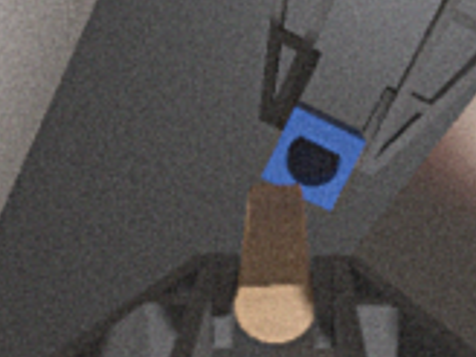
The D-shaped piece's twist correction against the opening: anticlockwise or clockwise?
The twist correction is clockwise.
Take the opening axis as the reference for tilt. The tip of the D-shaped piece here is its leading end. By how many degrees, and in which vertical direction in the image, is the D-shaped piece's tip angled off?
8° up
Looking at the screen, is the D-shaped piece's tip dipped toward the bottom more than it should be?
No
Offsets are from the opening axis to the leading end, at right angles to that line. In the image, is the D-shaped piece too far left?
Yes
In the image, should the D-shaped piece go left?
No
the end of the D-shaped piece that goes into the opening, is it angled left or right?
left
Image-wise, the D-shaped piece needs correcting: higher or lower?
Higher
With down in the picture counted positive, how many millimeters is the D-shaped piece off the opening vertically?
6.1 mm
